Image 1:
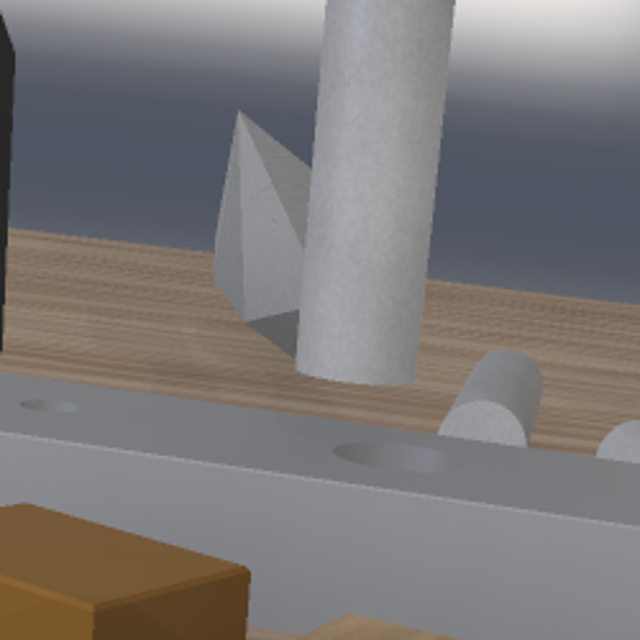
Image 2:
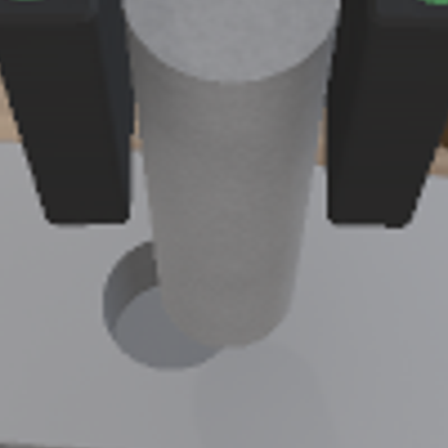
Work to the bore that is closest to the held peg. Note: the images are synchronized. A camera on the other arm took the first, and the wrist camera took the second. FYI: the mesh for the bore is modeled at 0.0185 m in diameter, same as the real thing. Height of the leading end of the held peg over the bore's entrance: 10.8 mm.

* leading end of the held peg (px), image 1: (355, 373)
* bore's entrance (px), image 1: (398, 456)
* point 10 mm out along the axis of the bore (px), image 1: (405, 386)
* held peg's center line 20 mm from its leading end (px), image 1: (369, 228)
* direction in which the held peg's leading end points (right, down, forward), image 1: [-0.11, 0.95, 0.31]
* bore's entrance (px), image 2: (171, 302)
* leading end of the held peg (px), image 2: (227, 283)
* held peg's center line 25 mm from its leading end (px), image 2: (228, 211)
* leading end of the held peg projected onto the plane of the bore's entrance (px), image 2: (226, 308)
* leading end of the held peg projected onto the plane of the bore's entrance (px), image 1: (348, 449)
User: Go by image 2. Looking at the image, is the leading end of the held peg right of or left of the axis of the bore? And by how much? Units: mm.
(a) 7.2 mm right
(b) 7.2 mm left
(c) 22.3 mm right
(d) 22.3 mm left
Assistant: a
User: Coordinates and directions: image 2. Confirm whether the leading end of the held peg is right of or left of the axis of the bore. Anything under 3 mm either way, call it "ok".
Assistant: right
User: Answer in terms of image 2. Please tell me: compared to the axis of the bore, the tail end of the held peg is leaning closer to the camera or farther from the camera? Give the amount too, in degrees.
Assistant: 0.1° closer
